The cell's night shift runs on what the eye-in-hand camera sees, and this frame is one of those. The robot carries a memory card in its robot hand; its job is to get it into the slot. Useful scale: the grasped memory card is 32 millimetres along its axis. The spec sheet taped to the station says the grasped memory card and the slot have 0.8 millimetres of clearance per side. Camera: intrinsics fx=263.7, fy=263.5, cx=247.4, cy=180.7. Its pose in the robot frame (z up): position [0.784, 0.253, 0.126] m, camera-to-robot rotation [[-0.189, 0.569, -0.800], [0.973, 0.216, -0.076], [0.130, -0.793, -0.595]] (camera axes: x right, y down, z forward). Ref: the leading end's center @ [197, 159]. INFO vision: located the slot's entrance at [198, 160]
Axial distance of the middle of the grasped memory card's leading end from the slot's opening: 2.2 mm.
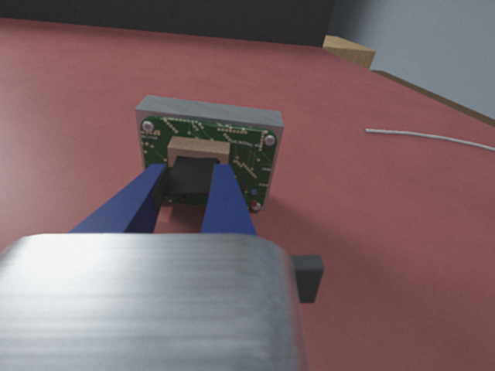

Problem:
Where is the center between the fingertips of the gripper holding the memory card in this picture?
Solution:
[192, 172]
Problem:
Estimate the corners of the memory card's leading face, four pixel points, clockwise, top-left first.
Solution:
[176, 157], [217, 157], [218, 160], [176, 160]
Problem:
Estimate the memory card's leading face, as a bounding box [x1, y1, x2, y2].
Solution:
[176, 157, 218, 160]
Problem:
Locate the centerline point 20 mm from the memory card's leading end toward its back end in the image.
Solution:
[191, 179]
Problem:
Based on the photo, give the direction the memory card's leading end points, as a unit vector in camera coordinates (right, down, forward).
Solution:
[-0.01, -0.60, 0.80]
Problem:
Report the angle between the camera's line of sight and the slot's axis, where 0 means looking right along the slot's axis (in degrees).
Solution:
34
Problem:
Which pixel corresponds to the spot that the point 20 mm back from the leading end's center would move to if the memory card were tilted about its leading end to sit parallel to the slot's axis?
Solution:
[191, 179]
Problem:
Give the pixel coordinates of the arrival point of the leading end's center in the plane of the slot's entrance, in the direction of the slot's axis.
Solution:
[197, 157]
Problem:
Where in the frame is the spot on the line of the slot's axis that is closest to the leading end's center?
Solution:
[197, 162]
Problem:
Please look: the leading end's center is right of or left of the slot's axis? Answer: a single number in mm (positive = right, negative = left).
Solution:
-0.8
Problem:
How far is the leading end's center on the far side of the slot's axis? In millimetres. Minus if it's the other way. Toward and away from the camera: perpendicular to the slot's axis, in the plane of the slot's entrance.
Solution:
-2.2
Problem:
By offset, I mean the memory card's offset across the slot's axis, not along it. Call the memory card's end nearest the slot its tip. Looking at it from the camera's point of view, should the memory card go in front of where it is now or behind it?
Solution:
behind
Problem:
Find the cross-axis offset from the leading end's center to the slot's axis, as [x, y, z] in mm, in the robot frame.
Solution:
[-0.1, 0.4, -2.3]
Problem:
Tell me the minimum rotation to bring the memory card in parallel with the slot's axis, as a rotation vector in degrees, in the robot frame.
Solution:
[0, 0, 0]
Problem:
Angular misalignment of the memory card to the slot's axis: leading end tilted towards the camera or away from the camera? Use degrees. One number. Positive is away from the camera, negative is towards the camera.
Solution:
0
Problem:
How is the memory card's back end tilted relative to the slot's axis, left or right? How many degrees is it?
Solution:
0°
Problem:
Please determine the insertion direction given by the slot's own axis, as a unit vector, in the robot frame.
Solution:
[-0.98, -0.20, 0.00]
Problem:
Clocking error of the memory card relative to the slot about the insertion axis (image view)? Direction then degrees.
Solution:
CCW 7 deg
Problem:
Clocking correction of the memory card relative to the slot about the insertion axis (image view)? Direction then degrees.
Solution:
CW 7 deg
